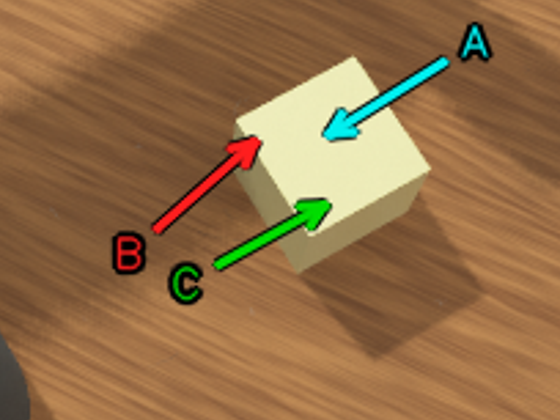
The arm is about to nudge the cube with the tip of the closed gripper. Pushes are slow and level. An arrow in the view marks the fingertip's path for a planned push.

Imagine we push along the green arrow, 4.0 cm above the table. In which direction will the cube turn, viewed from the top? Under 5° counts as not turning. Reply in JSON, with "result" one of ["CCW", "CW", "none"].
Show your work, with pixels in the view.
The push goes from (218, 264) to (324, 205).
In the view, it goes mostly right.
The center of mass is at (325, 167). Projected to the push's height, it's at (330, 150).
The push's line passes below the center of mass.
Pushing right, below the center of mass, turns it counterclockwise.
Answer: {"result": "CCW"}
